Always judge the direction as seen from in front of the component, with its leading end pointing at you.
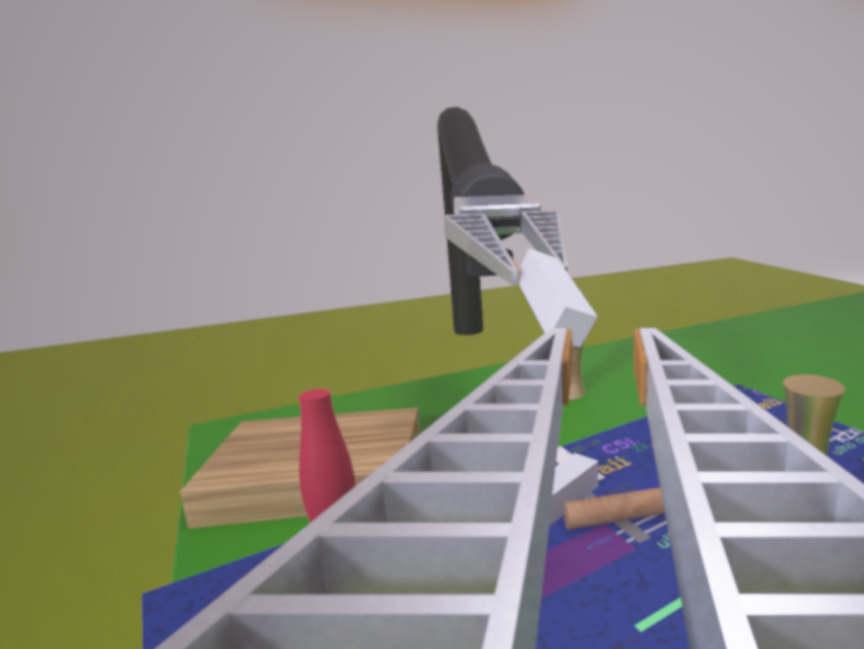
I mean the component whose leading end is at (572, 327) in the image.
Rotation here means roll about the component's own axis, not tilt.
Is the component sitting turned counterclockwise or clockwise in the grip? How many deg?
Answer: 24 degrees clockwise
